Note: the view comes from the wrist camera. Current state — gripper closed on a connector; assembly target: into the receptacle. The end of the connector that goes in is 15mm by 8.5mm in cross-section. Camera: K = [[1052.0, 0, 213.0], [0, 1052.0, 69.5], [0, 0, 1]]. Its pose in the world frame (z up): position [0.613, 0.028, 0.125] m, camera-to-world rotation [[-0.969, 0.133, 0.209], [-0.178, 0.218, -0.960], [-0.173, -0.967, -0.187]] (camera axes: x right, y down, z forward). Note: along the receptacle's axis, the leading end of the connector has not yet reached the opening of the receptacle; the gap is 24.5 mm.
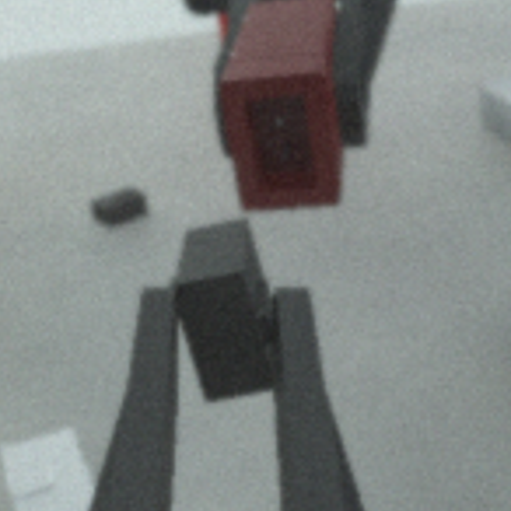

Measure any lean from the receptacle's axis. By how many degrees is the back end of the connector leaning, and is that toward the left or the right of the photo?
3.6°, toward the right.

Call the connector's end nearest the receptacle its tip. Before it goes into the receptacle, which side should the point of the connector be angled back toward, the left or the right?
It should be angled back toward the right.

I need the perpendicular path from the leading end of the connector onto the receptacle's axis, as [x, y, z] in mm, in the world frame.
[-5.8, 1.0, 6.5]

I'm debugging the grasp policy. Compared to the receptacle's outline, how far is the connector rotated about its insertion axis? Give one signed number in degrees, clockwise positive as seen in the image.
-6.1°

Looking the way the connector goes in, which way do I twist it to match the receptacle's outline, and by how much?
Clockwise, 6.1°

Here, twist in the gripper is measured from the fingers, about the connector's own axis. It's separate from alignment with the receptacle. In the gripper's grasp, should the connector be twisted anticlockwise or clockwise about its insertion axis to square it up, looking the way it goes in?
Clockwise

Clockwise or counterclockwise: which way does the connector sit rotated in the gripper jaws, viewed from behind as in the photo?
Counterclockwise

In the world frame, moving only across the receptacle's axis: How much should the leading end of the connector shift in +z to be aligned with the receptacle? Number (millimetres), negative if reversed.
6.5

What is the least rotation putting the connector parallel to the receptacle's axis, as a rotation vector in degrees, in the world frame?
[-3, -1, -5]

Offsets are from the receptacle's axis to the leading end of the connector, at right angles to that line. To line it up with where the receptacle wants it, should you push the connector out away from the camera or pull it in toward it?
Pull in

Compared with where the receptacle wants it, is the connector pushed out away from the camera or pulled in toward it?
Pushed out
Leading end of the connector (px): (231, 271)
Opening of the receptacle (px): (280, 144)
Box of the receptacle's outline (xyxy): [243, 94, 317, 192]
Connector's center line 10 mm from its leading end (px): (226, 310)
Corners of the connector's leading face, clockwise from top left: (185, 229), (247, 215), (275, 313), (215, 326)
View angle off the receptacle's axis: 26.0°
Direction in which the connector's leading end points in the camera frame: [0.07, -0.30, 0.95]
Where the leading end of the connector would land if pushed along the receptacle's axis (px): (252, 186)
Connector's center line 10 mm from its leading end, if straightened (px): (220, 314)
